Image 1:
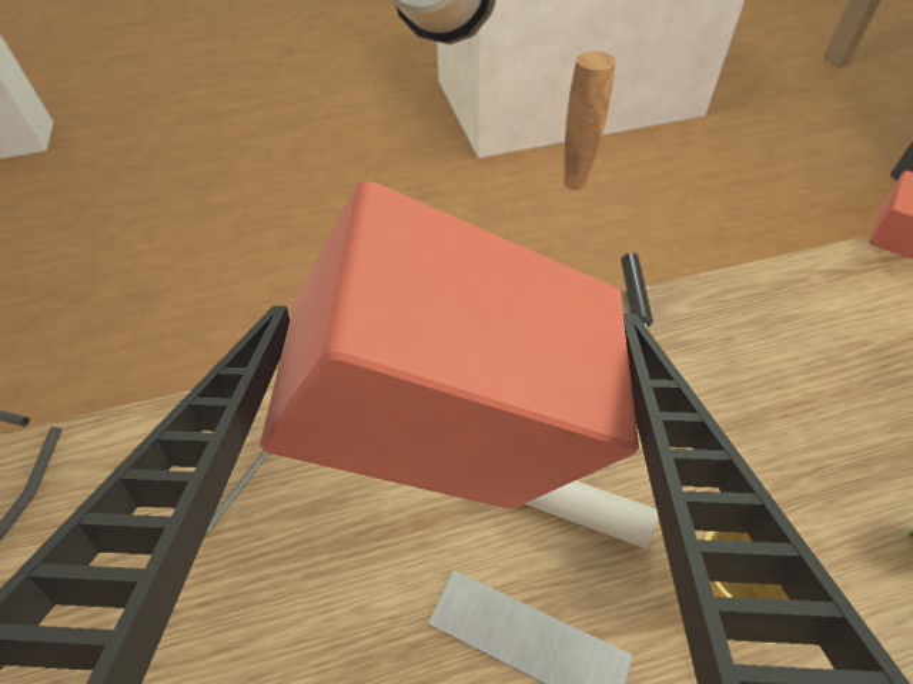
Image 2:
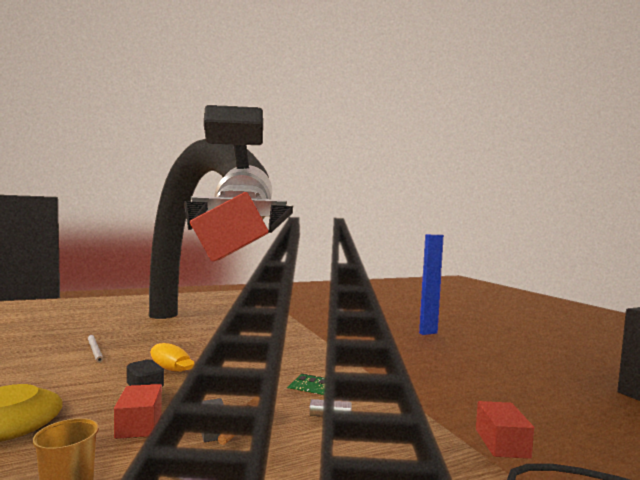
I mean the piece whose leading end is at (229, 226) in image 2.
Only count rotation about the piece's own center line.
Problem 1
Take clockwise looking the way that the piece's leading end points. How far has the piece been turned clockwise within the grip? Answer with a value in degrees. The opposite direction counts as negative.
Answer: 31

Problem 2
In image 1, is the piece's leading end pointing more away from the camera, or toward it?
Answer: Away
